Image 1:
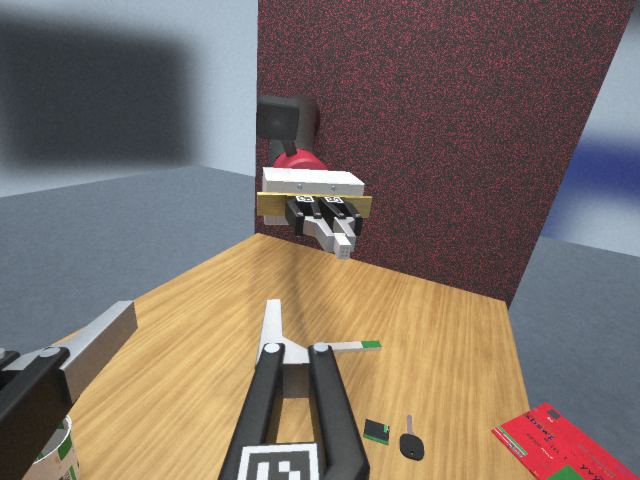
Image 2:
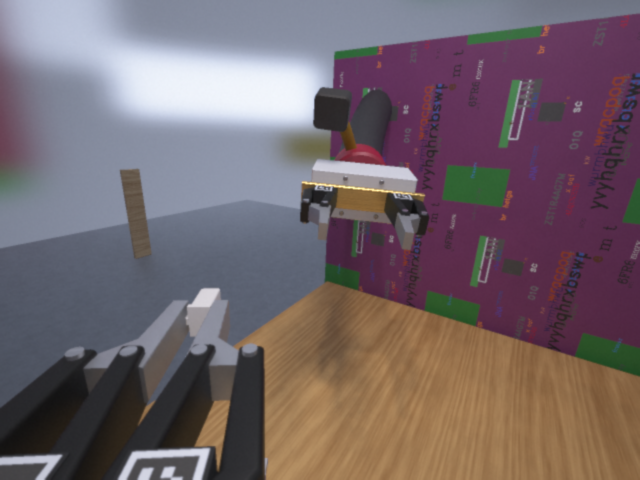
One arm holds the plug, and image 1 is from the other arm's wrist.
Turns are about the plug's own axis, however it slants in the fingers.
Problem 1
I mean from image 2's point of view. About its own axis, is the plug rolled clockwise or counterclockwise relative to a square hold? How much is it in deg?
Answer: 0°

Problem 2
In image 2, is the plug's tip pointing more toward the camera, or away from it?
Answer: Away

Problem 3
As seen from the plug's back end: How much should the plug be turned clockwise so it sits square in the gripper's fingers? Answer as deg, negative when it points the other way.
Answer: 0
